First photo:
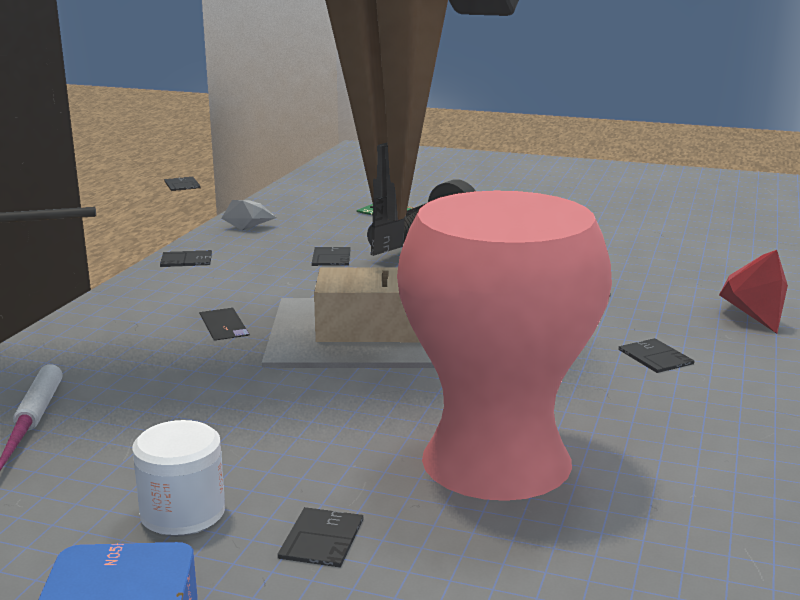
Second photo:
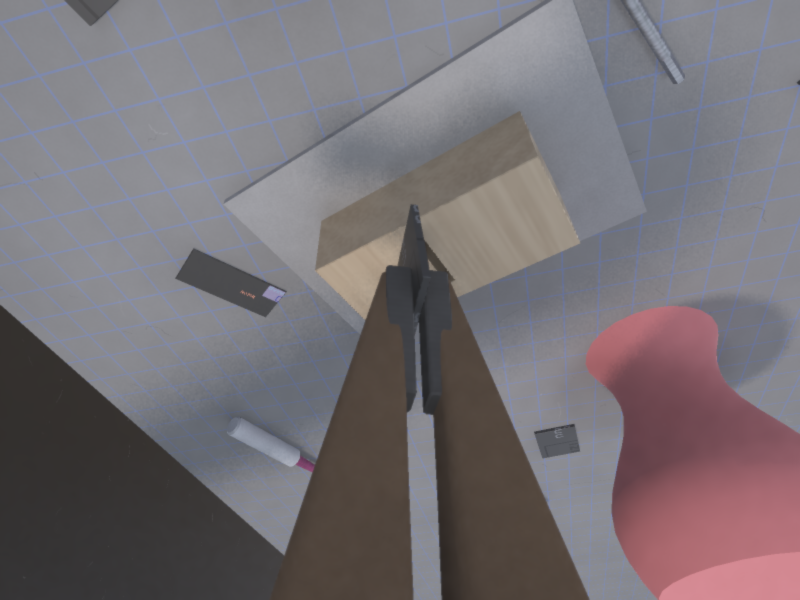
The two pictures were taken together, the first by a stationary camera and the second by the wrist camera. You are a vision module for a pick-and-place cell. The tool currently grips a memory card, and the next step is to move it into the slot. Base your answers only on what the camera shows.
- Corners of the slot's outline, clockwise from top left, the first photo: (382, 270), (388, 270), (387, 286), (381, 286)
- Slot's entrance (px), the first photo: (384, 278)
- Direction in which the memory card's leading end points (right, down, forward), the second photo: [-0.08, -0.69, 0.72]
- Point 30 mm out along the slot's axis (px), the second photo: (440, 325)
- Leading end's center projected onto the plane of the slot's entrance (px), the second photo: (405, 219)
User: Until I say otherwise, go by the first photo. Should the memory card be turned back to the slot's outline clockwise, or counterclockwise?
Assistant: counterclockwise
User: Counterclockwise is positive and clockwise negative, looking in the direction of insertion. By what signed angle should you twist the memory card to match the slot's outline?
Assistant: +42°
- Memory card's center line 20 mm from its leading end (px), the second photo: (413, 281)
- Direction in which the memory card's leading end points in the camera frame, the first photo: [-0.06, 0.93, 0.37]
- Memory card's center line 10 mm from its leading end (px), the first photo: (387, 233)
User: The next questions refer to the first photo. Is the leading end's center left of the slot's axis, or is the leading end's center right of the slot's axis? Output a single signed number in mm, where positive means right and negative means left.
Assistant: 1
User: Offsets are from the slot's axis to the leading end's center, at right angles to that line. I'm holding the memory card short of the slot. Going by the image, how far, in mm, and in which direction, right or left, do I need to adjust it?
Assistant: 1 mm, left
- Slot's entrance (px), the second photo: (433, 259)
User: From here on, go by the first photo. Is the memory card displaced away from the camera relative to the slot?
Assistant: Yes
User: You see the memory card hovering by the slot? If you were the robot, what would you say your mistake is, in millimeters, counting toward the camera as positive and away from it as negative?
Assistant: -19 mm
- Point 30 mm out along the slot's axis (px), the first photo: (384, 225)
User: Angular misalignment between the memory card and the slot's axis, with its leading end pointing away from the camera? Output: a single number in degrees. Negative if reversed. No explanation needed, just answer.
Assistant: 0
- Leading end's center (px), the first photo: (386, 251)
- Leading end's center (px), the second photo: (406, 237)
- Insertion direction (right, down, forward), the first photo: [0.00, 0.93, 0.37]
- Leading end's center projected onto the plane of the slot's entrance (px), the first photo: (387, 266)
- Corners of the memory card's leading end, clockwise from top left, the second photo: (410, 203), (417, 204), (403, 268), (396, 267)
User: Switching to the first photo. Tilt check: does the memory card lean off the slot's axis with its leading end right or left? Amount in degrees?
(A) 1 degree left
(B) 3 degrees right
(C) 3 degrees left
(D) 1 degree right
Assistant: C
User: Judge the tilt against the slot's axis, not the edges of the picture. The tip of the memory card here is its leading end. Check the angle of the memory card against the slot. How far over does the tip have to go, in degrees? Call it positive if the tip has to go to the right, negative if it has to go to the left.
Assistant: +3°
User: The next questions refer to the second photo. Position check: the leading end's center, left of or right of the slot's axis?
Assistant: Left
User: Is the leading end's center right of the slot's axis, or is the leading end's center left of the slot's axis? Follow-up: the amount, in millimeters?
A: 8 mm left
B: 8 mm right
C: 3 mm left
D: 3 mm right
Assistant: A
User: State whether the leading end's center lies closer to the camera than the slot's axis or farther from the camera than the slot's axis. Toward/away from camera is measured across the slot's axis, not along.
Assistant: Closer
